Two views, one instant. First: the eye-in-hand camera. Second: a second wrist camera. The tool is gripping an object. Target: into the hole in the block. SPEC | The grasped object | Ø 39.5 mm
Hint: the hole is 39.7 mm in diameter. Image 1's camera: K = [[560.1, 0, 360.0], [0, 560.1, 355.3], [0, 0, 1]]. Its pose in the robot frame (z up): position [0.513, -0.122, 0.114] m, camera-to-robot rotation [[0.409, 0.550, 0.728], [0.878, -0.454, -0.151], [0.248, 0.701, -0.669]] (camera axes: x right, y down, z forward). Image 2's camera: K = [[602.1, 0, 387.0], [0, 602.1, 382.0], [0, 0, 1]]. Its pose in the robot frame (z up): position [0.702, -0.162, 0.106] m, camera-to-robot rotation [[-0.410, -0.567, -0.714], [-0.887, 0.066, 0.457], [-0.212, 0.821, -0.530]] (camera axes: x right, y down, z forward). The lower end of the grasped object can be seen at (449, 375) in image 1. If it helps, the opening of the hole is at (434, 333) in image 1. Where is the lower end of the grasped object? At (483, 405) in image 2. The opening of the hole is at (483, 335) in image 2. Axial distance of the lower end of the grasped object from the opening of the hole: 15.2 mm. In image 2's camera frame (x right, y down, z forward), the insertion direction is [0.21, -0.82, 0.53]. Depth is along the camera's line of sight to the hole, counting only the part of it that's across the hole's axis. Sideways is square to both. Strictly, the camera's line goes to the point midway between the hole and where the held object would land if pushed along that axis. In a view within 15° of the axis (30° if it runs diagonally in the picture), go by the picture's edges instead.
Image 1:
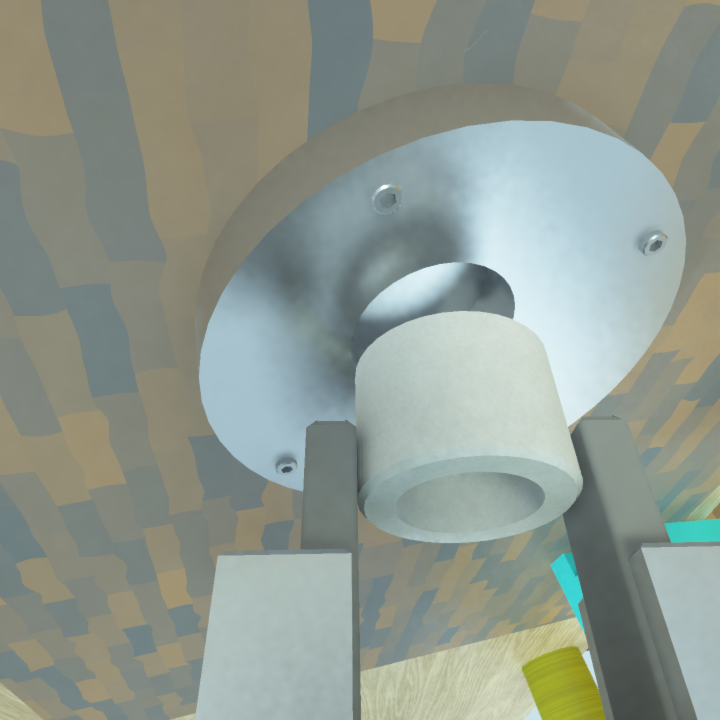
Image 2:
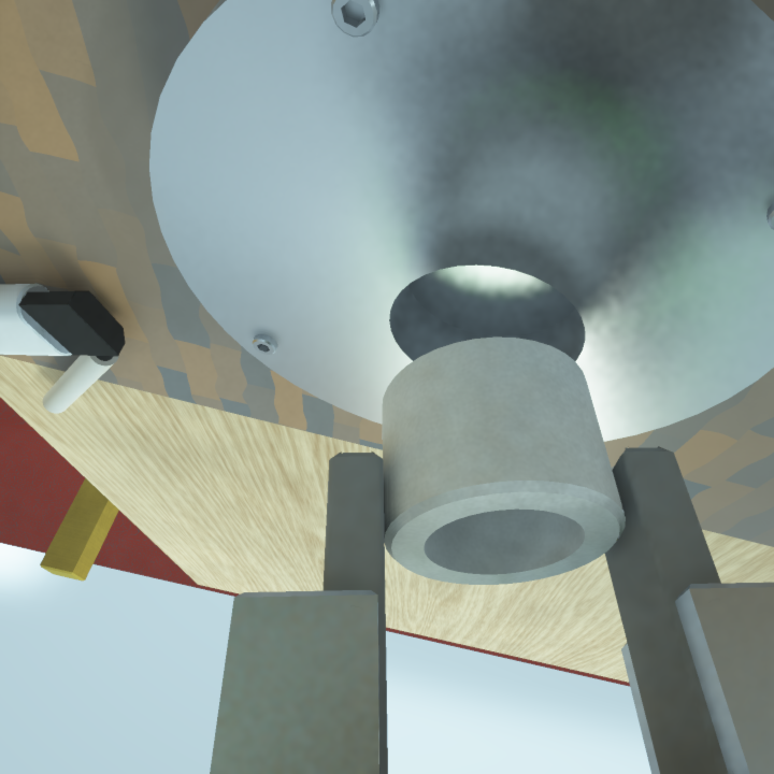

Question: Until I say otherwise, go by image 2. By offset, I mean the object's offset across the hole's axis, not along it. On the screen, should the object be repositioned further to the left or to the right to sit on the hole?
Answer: It should be repositioned further to the left.

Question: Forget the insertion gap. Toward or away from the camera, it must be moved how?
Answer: Toward the camera

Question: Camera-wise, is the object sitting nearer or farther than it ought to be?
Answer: farther

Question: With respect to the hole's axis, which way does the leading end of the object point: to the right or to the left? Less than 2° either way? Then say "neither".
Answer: left

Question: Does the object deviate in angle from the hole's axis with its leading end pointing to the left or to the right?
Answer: left

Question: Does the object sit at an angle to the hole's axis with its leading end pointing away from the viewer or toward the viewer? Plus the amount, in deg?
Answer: away, 5°

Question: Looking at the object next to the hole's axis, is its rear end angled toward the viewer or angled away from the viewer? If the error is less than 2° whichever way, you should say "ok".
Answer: toward
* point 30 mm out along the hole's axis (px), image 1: (485, 437)
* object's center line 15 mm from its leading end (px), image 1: (458, 438)
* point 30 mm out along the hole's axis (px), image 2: (462, 466)
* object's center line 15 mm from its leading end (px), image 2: (492, 473)
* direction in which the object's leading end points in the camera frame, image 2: [-0.02, -0.79, 0.62]
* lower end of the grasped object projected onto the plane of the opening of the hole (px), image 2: (492, 344)
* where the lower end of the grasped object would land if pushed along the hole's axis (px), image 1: (426, 326)

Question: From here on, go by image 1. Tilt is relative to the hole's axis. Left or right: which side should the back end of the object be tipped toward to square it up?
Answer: Right

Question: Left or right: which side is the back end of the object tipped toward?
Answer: Left
